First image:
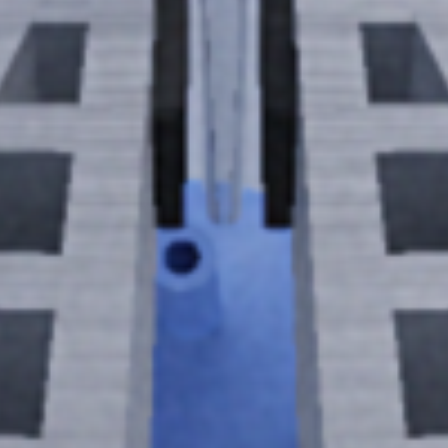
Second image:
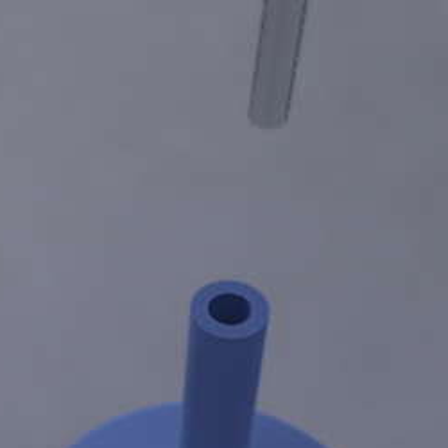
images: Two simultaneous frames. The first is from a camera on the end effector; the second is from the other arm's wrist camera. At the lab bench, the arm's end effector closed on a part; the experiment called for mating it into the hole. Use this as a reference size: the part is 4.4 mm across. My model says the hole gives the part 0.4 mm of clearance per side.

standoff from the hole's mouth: 23.3 mm
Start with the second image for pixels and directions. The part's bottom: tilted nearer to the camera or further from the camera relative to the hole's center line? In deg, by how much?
nearer, 1.3°
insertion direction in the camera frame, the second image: [-0.03, 0.58, 0.81]
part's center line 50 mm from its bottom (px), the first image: (224, 67)
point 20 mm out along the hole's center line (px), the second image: (245, 176)
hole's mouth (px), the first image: (181, 257)
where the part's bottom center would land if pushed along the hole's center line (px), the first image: (228, 257)
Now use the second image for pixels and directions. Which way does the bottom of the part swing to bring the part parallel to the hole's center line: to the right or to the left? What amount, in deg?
right, 1.2°
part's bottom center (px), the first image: (224, 209)
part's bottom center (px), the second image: (267, 115)
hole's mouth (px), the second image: (229, 309)
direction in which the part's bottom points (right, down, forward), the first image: [0.00, 0.47, 0.88]
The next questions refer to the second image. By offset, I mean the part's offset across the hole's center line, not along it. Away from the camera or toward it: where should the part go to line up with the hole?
Toward it
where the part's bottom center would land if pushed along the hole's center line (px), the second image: (247, 273)
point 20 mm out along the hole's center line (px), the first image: (173, 215)
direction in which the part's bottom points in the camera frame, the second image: [-0.06, 0.60, 0.80]
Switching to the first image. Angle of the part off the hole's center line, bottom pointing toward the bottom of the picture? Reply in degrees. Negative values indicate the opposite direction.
-0.9
